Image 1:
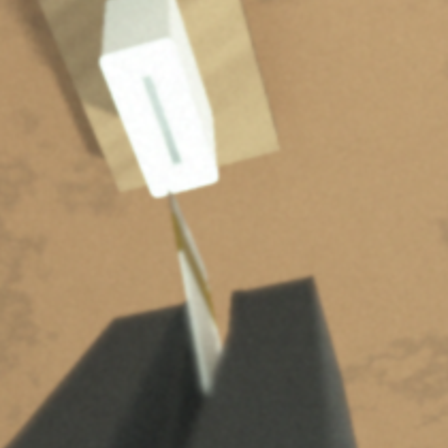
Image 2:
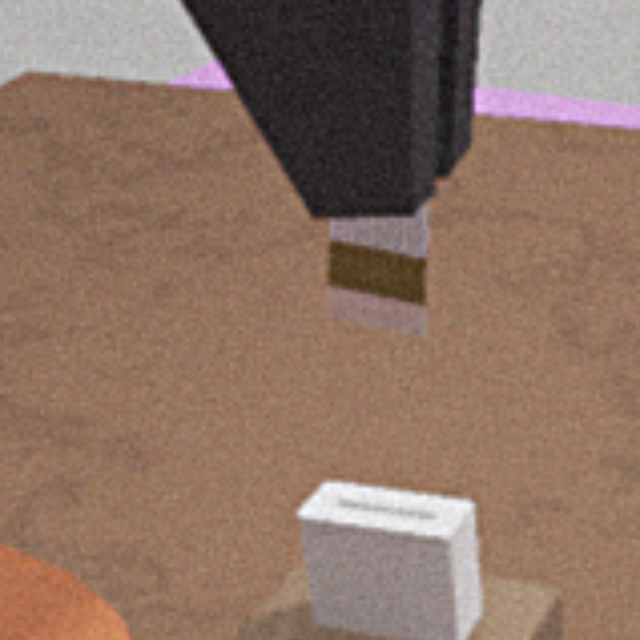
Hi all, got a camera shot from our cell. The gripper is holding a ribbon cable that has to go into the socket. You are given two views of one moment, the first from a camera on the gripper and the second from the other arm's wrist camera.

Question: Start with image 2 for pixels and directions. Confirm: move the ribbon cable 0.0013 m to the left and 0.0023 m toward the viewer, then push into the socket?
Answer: No. Tilt the ribbon cable's back end 7° to the left, pivoting on its tip. Then make that move, and push it straight in.
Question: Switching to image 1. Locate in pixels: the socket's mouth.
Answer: (161, 122)
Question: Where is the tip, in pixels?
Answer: (186, 230)
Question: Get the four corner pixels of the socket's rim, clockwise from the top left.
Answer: (138, 77), (150, 74), (183, 164), (172, 167)
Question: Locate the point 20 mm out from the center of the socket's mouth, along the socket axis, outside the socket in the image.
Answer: (163, 212)
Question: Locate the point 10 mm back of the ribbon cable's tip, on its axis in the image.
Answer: (198, 292)
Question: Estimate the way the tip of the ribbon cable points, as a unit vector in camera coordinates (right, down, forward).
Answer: [-0.18, -0.74, 0.65]
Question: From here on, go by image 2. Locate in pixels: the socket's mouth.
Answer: (386, 509)
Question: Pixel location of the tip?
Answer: (376, 326)
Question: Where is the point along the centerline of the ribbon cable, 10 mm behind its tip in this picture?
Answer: (378, 248)
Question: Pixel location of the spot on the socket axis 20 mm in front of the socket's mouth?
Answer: (370, 368)
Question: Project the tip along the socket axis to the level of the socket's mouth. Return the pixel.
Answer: (395, 499)
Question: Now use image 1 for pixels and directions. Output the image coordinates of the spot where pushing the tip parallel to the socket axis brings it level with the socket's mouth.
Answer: (181, 118)
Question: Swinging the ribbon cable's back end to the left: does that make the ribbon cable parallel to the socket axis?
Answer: yes
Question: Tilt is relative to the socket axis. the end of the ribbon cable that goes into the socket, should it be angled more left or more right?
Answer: right
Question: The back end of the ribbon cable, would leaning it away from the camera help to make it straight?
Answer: No
